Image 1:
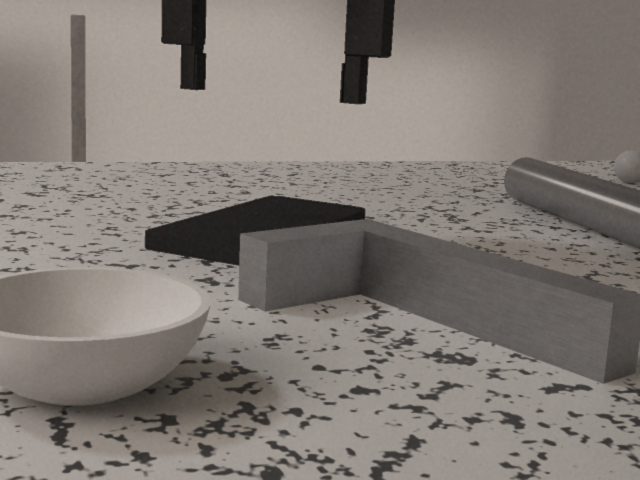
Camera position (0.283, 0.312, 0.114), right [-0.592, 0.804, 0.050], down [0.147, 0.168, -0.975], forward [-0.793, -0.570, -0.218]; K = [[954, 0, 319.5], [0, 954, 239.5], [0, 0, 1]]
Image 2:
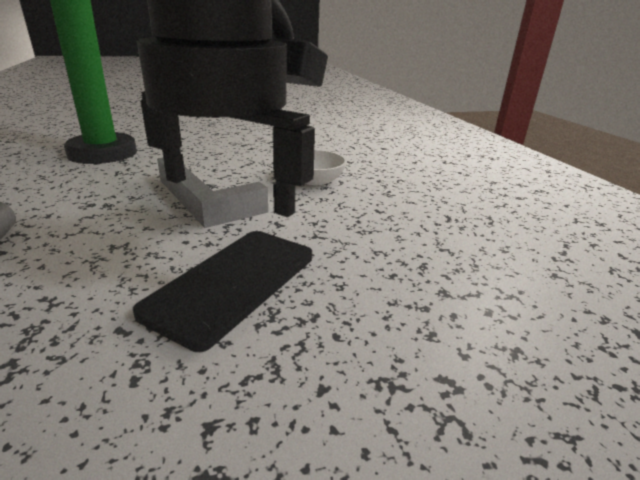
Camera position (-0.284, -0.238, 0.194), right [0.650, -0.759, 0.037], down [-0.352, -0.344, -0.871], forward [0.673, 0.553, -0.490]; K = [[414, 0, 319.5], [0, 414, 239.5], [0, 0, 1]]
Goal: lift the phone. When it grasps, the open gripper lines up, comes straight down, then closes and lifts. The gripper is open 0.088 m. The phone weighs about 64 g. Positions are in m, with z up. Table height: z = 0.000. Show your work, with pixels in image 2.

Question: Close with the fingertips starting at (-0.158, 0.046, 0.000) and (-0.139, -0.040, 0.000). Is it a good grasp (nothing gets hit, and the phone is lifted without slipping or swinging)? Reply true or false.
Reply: Open fingertips: (147, 272) and (233, 308)
Their height above the table: 0.000 m
Way in: a finger hits the phone at (247, 302).
Answer: false
